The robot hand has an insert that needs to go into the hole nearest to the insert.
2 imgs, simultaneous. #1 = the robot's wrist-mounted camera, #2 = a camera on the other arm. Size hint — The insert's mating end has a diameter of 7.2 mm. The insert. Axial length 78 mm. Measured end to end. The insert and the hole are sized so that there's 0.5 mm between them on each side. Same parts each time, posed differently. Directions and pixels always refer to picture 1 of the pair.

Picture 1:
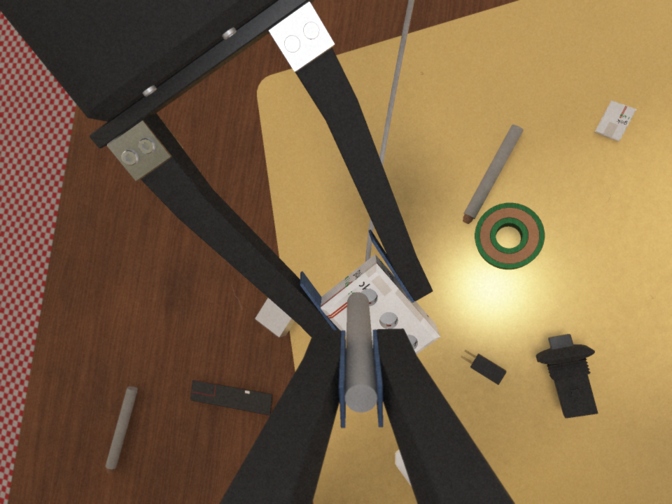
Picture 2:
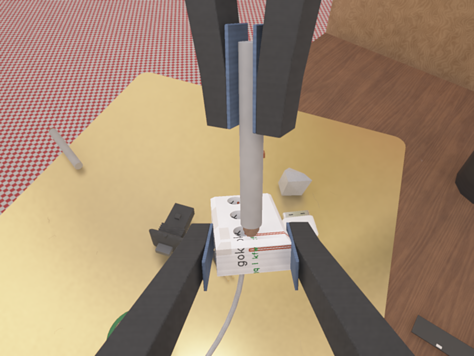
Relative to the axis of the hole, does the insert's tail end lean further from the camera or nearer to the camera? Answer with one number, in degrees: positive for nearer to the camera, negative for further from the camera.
0
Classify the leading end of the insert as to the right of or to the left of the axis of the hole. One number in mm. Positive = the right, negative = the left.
-4.5

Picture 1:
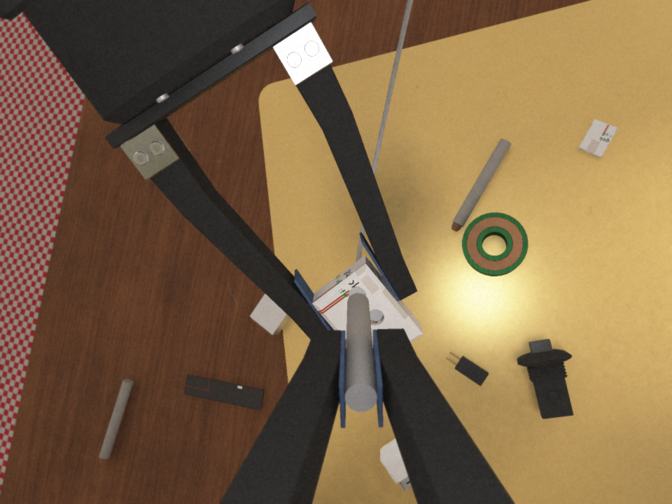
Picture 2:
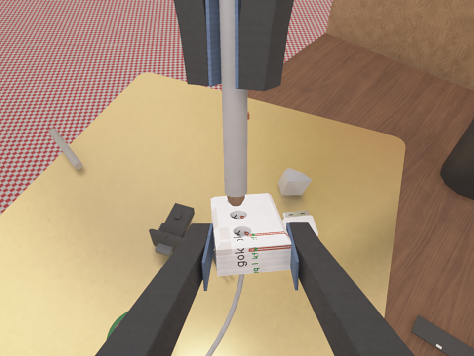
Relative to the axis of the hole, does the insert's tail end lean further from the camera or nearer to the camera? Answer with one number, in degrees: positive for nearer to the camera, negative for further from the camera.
0
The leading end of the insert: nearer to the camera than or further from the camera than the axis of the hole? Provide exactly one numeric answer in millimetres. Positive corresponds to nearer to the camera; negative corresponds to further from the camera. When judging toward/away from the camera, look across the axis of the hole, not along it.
4.5
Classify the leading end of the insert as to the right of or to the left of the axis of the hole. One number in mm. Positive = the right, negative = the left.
0.3

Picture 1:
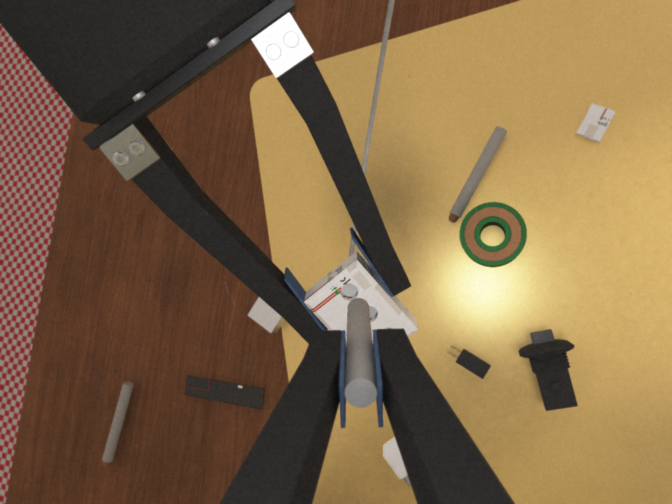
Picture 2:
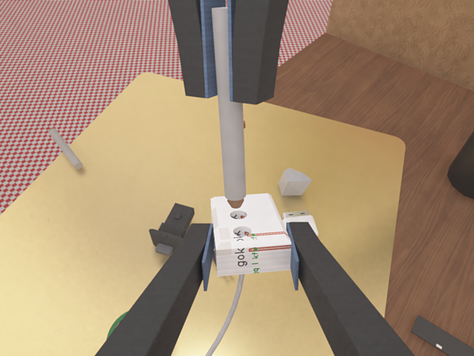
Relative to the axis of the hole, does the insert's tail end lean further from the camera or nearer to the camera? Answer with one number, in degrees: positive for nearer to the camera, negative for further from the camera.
3
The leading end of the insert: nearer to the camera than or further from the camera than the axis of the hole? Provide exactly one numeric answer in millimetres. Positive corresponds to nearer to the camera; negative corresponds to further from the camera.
-1.3
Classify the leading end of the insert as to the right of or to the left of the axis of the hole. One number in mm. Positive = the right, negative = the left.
4.0

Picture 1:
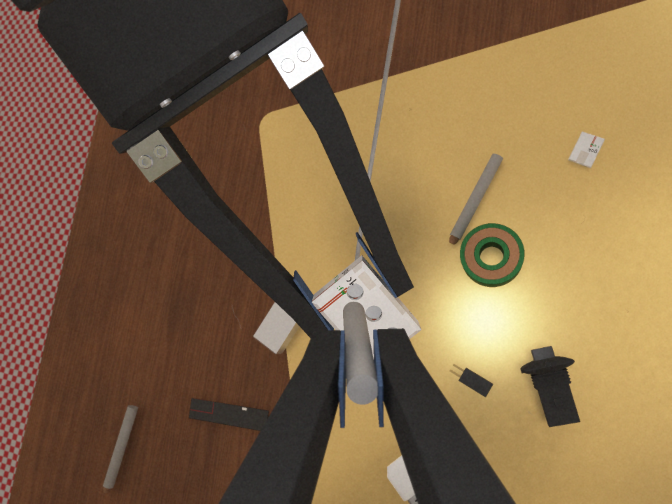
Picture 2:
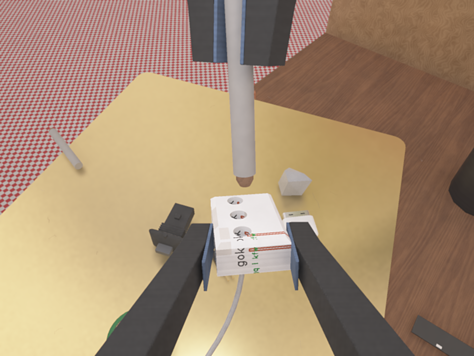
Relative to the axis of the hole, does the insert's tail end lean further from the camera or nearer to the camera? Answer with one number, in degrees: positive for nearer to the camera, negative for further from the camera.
0
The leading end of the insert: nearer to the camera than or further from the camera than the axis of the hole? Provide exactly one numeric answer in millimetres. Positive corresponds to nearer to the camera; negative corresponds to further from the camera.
-1.0
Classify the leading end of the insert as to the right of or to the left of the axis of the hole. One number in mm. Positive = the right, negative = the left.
-0.8
